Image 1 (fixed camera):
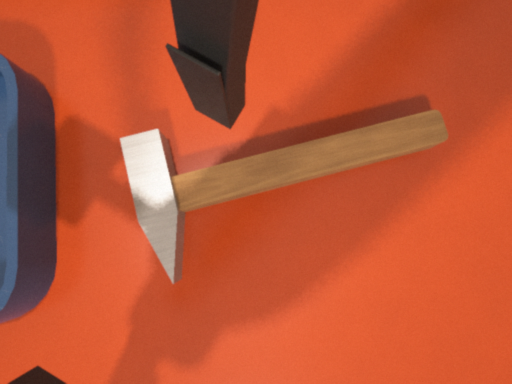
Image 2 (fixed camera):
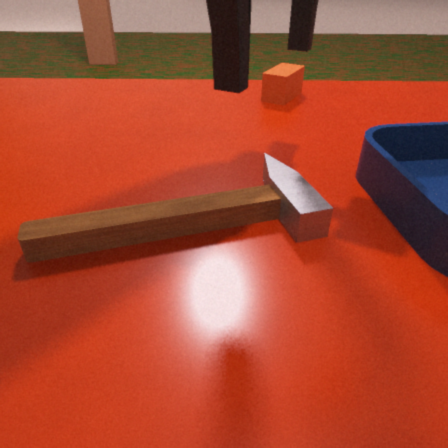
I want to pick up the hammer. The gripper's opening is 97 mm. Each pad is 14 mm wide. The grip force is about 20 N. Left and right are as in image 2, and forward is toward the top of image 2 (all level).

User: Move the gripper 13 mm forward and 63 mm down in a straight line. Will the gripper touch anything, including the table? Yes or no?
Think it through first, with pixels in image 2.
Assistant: Path of the gripper's tip: (270, 65) to (262, 153)
Height above the table: 89 mm to 25 mm
Nothing is in the way.
Answer: No
